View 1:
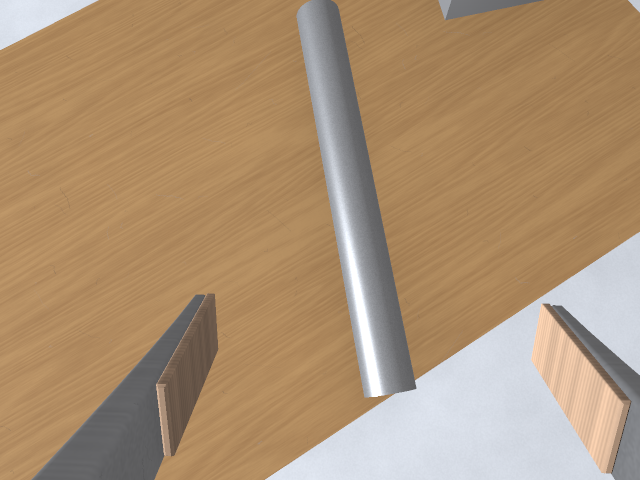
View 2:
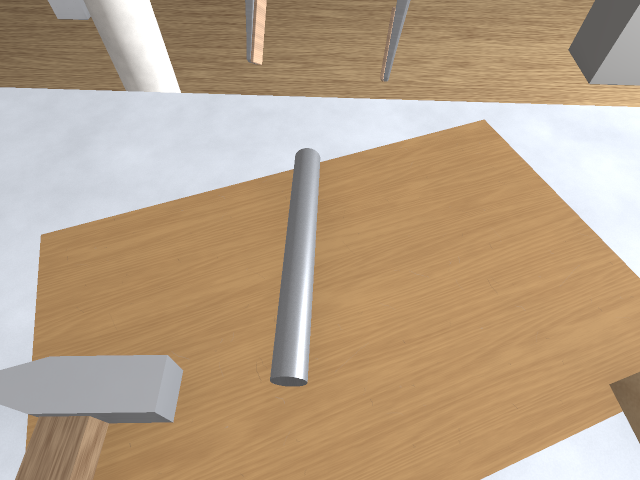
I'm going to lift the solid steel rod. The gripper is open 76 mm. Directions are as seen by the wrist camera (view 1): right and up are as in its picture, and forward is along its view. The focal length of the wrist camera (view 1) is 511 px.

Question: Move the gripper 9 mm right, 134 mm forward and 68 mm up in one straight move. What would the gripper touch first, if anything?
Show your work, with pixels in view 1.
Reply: Path of the gripper's tip: [374, 326] to [364, 146]
Height above the table: 98 mm to -15 mm
After 125 mm, a finger hits the table at [448, 179].
Answer: The table
